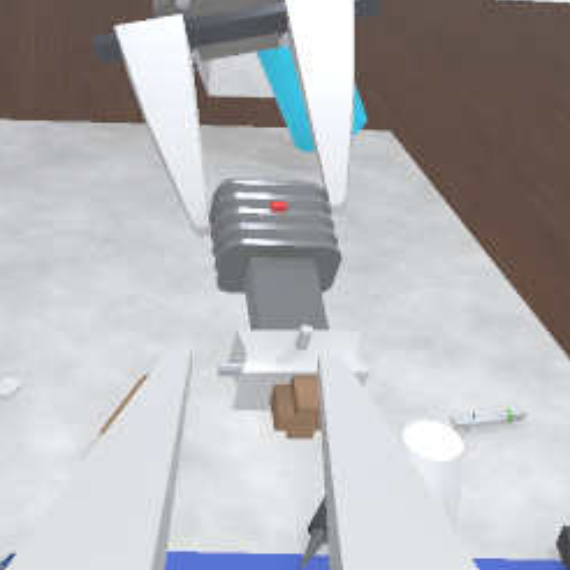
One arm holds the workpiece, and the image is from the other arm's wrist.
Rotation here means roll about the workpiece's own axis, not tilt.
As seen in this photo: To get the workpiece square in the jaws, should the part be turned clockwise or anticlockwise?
Anticlockwise
